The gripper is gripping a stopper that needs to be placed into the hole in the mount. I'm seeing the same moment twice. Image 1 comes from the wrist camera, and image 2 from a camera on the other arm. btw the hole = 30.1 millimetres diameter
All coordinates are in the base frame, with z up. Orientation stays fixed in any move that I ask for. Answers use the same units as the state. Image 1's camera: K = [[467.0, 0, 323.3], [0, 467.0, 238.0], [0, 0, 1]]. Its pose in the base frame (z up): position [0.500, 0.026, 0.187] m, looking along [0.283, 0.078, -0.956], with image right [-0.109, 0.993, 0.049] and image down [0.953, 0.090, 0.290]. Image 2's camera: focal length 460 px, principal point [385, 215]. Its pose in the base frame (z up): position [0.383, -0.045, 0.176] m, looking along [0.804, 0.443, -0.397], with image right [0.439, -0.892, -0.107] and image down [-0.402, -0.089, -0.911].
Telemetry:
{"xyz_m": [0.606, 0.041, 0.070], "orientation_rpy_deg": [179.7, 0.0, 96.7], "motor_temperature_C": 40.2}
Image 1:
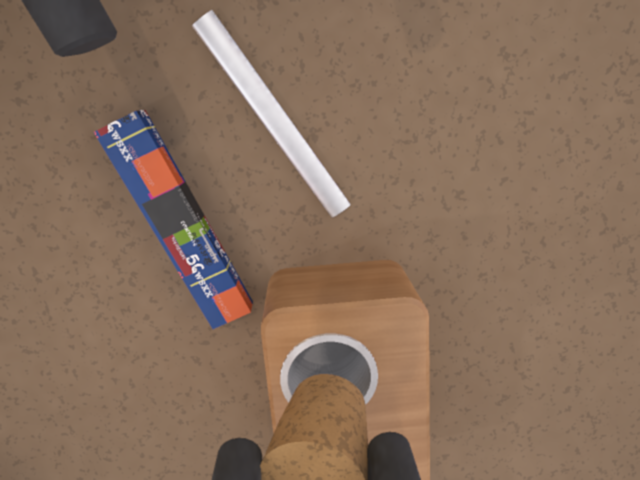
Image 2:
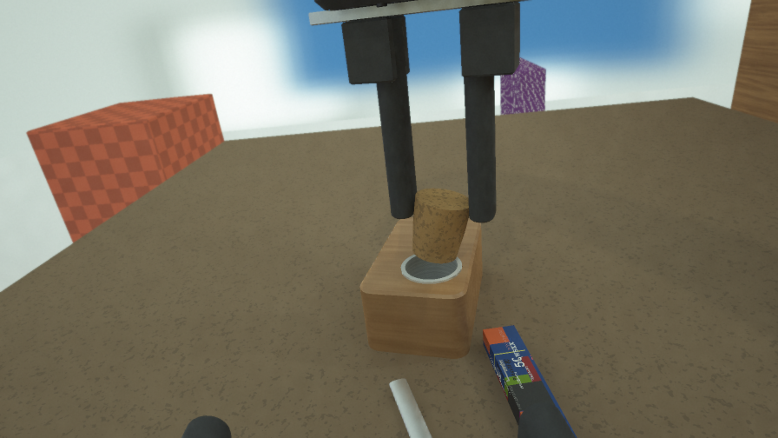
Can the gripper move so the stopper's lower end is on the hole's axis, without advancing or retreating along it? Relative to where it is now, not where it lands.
[-0.007, 0.000, 0.000]
